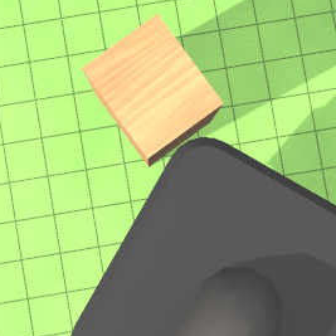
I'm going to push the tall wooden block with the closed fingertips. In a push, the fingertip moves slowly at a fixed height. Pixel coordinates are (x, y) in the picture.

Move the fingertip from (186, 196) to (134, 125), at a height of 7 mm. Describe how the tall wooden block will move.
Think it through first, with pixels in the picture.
In the picture, it goes mostly up.
The center of mass is at (152, 98). Projected to the push's height, it's at (152, 106).
The push's line passes left of the center of mass.
Pushing up, left of the center of mass, turns it clockwise.
Answer: It slides, and turns clockwise by about 50° (seen from above).
